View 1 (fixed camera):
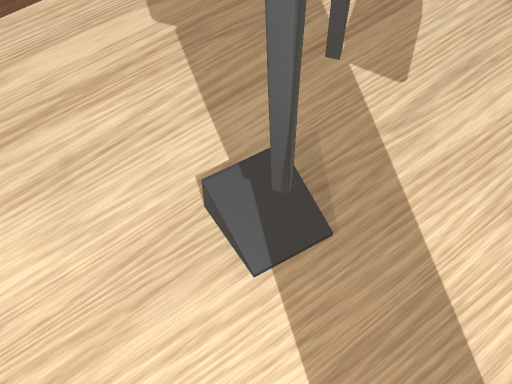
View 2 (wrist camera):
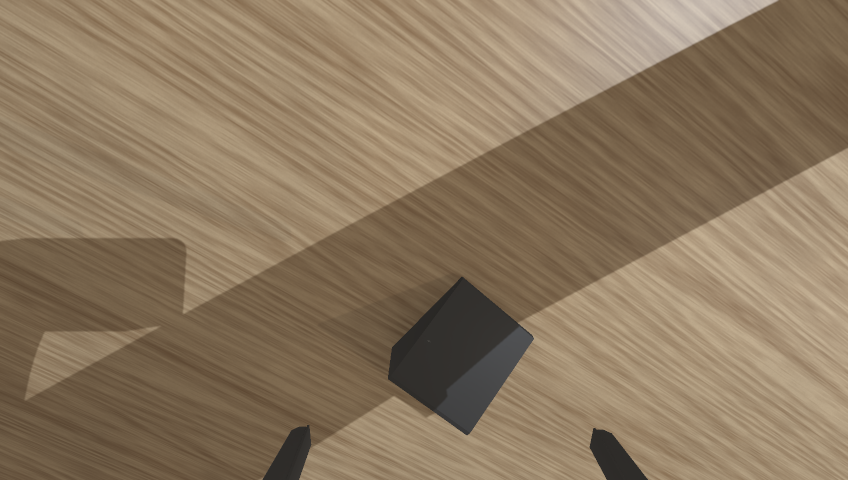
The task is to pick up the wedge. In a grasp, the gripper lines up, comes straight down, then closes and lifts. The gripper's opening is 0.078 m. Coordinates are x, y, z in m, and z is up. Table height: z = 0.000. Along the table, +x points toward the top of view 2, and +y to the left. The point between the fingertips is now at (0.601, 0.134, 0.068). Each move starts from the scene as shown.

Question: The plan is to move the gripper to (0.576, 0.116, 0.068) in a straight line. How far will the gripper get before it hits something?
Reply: All the way

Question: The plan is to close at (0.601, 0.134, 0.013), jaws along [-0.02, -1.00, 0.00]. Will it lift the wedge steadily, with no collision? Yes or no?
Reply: No

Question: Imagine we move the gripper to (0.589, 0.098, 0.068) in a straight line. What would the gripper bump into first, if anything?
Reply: Nothing
